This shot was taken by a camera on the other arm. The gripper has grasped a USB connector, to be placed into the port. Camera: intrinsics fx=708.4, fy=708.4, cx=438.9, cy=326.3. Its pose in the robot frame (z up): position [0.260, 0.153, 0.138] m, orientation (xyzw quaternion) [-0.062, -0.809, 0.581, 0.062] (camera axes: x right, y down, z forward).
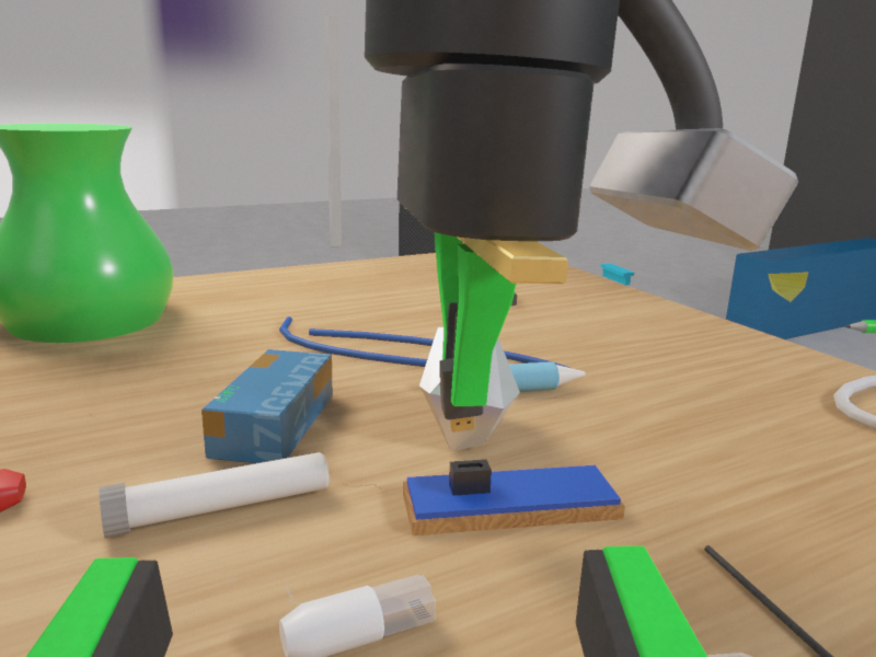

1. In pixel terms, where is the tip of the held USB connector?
(463, 429)

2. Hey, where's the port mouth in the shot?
(470, 465)

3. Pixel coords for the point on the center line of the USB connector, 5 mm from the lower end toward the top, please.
(462, 416)

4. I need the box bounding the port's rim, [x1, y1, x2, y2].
[457, 462, 483, 468]

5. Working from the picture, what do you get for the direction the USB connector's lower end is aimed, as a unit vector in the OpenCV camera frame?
[0.06, 0.91, 0.42]

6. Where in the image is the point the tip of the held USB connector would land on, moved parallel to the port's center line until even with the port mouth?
(461, 465)

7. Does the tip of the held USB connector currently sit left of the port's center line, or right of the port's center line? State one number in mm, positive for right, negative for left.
-3

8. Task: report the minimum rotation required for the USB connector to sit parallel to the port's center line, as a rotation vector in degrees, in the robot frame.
[6, -6, 0]

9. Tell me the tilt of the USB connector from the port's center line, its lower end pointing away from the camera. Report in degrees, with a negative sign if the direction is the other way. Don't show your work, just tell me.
6.8

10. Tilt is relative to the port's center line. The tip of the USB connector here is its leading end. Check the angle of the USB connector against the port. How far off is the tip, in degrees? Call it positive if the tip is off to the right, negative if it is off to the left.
+4.4°

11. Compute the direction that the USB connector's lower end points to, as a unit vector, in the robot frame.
[-0.10, -0.10, -0.99]

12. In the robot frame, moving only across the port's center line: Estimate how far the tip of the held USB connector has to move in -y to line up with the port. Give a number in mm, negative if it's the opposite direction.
0
